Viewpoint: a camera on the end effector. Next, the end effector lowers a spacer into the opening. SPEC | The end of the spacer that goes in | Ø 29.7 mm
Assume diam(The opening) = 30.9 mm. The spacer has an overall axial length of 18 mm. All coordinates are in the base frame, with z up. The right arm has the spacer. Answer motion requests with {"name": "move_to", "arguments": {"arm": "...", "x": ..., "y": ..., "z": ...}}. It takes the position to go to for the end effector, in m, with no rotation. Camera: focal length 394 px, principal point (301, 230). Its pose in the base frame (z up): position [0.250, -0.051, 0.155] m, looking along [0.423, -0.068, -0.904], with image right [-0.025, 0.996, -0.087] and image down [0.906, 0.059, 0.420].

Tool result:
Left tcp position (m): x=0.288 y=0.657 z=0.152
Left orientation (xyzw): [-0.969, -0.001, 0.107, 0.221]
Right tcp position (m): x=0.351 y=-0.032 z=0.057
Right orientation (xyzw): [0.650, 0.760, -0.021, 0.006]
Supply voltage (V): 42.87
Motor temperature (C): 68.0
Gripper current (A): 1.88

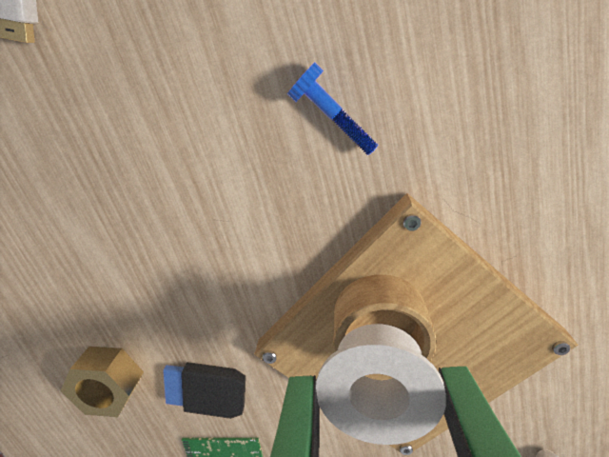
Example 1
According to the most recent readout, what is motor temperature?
68.0 C
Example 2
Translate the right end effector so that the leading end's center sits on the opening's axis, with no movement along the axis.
{"name": "move_to", "arguments": {"arm": "right", "x": 0.355, "y": -0.028, "z": 0.057}}
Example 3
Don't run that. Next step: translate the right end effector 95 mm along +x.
{"name": "move_to", "arguments": {"arm": "right", "x": 0.446, "y": -0.032, "z": 0.057}}
